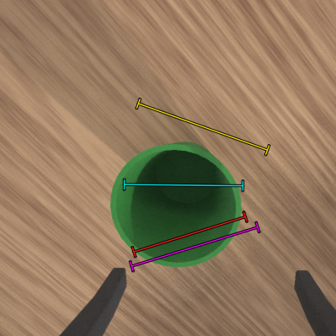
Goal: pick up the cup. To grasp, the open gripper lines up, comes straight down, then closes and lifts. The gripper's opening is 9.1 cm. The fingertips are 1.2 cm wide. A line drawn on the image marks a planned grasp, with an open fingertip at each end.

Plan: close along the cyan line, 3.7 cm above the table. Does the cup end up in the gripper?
Yes
